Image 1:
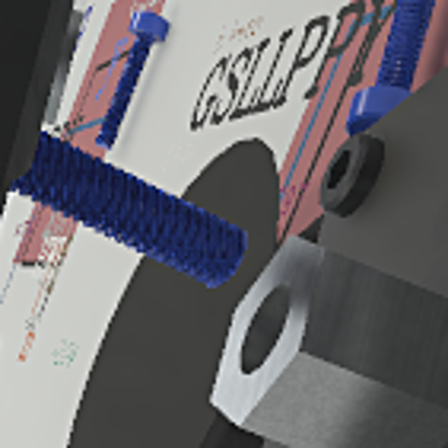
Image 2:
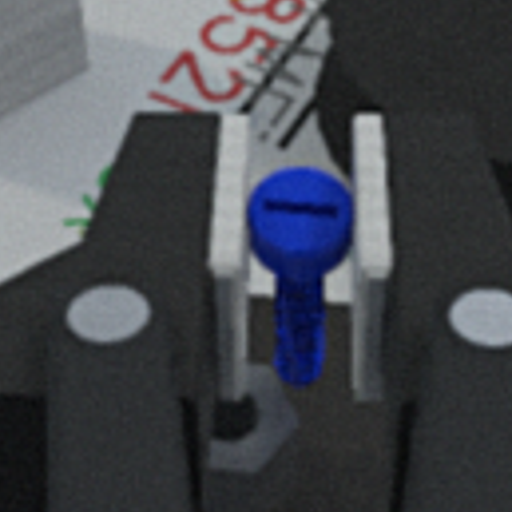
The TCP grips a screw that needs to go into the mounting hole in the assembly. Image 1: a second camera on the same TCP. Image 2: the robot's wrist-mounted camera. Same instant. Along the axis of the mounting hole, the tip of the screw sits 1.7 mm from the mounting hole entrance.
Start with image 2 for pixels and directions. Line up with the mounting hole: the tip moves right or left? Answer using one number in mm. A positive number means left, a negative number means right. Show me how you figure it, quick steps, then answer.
Tip at (299, 367), mounting hole at (228, 414)
Gap along the axis ≈ 1.7 mm
Pushed straight in, it lands at (298, 378)
Its miss has a component of 70.0 px right
Scale that way ≈ 11.67 px/mm
Offset = 70.0 / 11.67 = 6.0 mm
So: 6.0

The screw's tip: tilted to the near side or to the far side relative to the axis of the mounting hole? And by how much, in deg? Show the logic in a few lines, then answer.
Tip at (299, 367)
20 mm back along its center line: (300, 250)
If it were straight, that would be at (306, 217)
The difference has a component of 31.3 px to the near side
At about 10.58 px/mm, that's 31.3 / 10.58 = 3.0 mm
Its rear end leans asin(3.0 / 20) = 9° that way, so its tip points to the far side
So: Far side, 9°

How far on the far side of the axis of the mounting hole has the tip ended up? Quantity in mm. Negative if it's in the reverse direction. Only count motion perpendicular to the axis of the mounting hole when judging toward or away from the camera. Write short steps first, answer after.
Image 2: tip at (299, 367), mounting hole at (228, 414)
Image 1: tip at (227, 258), mounting hole at (264, 329)
Let g be the gap along the axis, d the offset away from image 2's camera, and s the offset to the right in image 2
s ≈ 6.0 mm
In image 2 it looks 3.8 mm out along the axis: 0.53 g + 0.85 d - 0.04 s = 3.8
In image 1 it looks 3.8 mm out along the axis: 0.94 g + 0.29 d + 0.18 s = 3.8
Solving: g = 1.8 mm, d = 3.7 mm
So: 3.7

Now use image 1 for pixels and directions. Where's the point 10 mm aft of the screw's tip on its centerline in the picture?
(90, 191)

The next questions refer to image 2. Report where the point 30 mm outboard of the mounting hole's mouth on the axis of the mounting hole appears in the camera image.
(222, 180)

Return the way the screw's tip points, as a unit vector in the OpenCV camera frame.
[0.03, 0.48, 0.88]

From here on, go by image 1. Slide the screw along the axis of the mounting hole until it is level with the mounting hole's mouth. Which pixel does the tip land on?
(252, 268)
